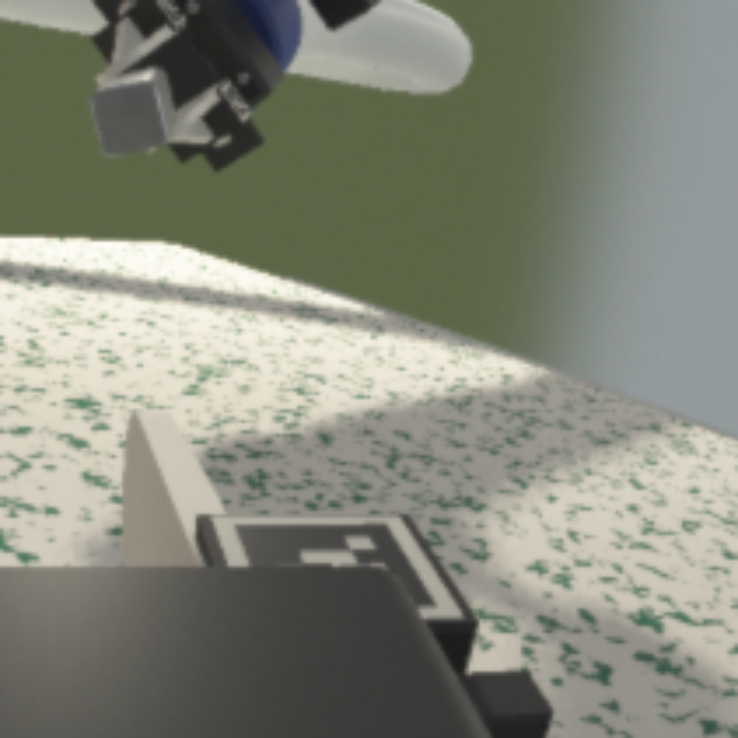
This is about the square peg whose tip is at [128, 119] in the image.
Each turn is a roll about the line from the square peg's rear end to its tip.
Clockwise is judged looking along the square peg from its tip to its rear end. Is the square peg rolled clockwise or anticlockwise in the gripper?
Clockwise
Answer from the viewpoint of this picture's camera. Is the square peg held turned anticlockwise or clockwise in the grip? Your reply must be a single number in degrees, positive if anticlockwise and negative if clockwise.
-23
